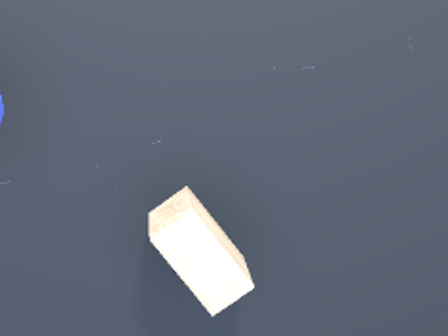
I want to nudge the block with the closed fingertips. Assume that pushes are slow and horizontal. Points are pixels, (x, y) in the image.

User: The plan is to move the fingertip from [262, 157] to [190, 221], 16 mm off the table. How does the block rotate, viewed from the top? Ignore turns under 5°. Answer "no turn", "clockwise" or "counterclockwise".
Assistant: counterclockwise
